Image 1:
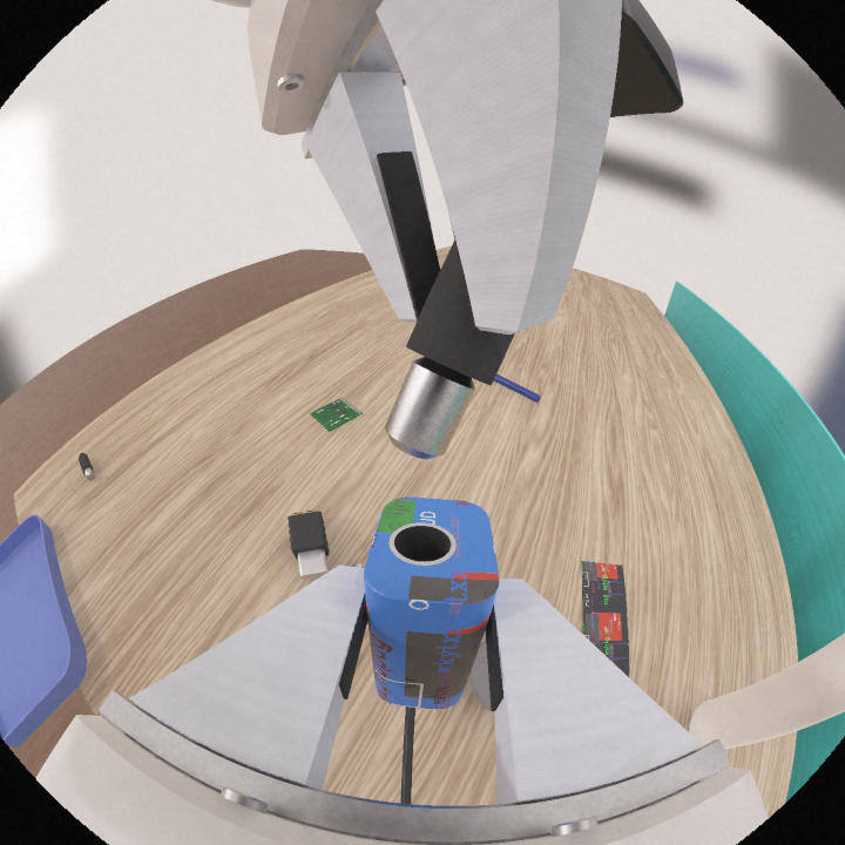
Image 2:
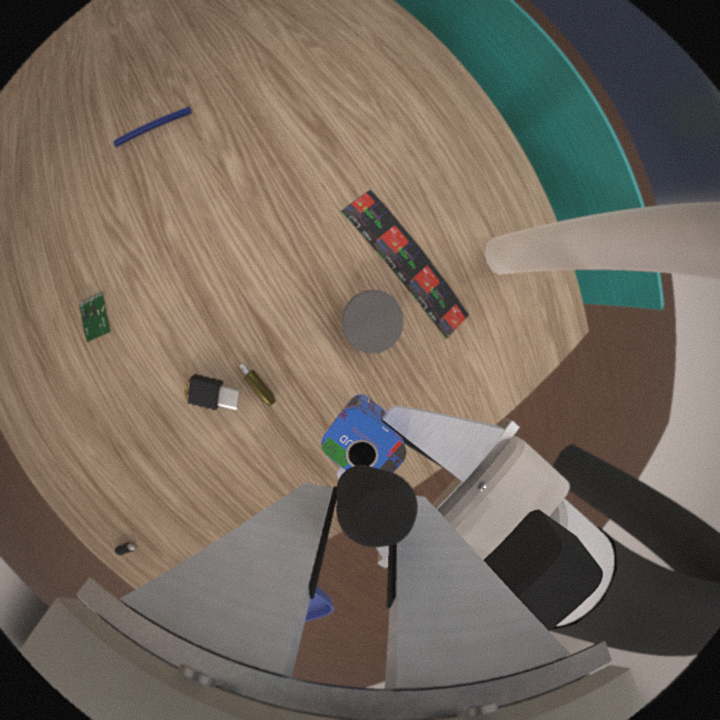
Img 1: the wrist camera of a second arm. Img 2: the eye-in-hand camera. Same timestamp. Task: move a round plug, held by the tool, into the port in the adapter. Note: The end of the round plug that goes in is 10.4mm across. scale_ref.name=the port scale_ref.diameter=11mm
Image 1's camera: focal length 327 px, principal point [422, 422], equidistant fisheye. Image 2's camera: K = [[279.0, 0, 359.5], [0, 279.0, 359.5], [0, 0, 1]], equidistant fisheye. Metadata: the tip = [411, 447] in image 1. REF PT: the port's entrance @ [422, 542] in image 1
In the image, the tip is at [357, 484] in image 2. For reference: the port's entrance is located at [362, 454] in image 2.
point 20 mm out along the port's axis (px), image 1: [429, 447]
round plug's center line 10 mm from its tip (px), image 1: [437, 389]
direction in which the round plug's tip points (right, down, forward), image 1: [-0.40, 0.89, 0.23]
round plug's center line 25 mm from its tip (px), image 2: [365, 494]
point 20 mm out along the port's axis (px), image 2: [358, 474]
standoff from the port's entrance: 20.7 mm
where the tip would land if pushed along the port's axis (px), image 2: [361, 462]
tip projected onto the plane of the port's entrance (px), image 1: [407, 547]

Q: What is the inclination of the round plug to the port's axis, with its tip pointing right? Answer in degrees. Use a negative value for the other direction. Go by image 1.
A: -21

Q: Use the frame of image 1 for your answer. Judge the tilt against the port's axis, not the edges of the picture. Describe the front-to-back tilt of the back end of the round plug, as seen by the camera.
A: Leaning away from the camera

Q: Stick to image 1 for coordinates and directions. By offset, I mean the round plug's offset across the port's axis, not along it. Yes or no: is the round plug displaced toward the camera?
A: Yes

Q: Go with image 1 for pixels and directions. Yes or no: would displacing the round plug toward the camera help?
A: No
